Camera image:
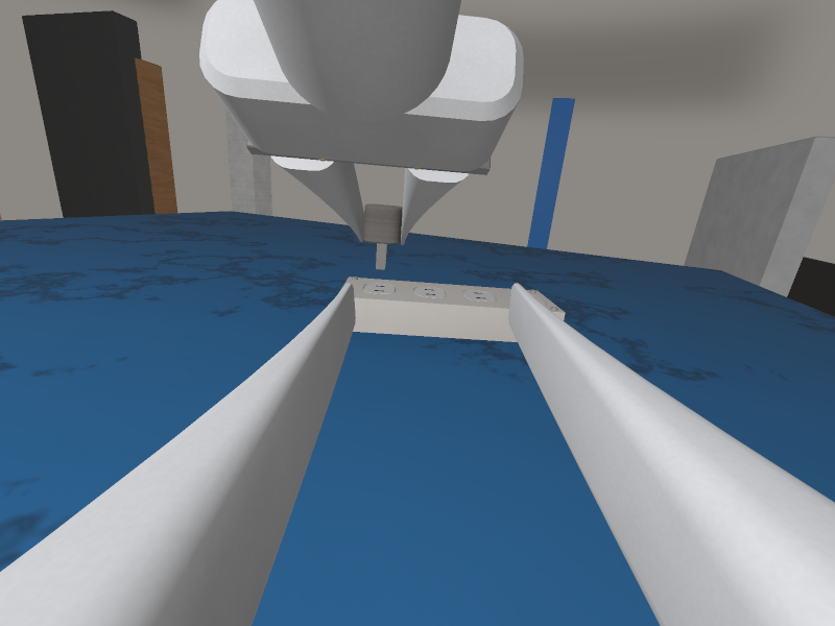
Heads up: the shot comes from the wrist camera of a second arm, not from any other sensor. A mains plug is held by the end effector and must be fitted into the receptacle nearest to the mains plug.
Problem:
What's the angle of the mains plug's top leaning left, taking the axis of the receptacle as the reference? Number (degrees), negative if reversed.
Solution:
0

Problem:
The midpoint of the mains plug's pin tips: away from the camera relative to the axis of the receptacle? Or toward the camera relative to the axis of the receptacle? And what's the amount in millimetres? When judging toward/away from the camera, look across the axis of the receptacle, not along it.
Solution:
Can't tell exactly from this view: somewhere between 4.0 mm toward and 9.0 mm away. I'd look again from closer, or from another side.

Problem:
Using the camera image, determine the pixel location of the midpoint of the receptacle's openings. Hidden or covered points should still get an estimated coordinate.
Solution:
(379, 288)

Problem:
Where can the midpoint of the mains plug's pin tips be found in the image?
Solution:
(380, 267)

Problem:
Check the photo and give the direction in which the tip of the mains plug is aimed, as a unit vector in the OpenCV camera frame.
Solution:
[-0.08, 0.95, 0.31]

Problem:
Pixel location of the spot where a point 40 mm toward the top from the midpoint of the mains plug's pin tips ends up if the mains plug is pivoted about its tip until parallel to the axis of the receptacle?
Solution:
(383, 209)

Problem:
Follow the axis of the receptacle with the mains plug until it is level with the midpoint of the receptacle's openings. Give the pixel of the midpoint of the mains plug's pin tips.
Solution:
(379, 288)
